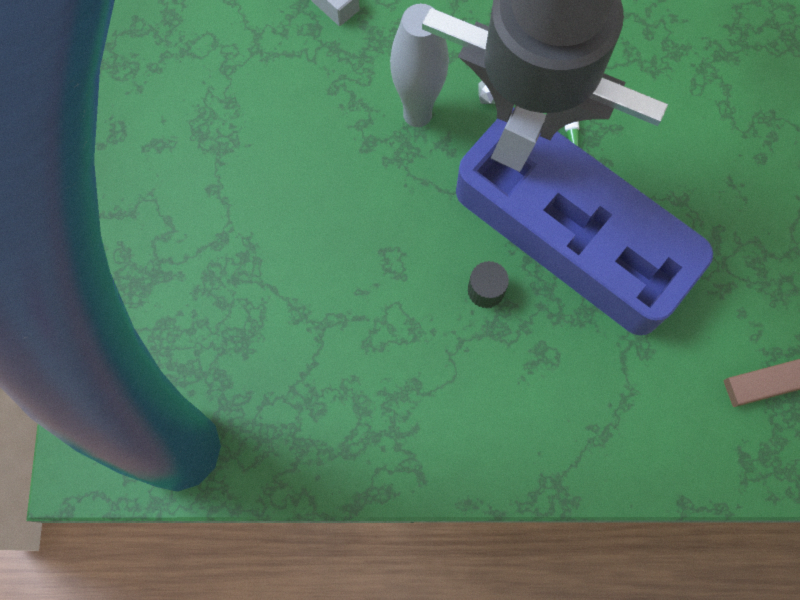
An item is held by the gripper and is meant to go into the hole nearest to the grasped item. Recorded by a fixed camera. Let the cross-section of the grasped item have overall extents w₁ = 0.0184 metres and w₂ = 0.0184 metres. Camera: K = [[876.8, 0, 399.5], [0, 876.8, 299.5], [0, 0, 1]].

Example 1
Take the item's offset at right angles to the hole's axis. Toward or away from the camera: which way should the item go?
Toward the camera

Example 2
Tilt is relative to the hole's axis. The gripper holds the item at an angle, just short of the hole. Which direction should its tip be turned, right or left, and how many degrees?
Right, 6 degrees

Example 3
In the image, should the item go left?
Yes

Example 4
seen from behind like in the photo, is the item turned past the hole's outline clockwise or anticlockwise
anticlockwise
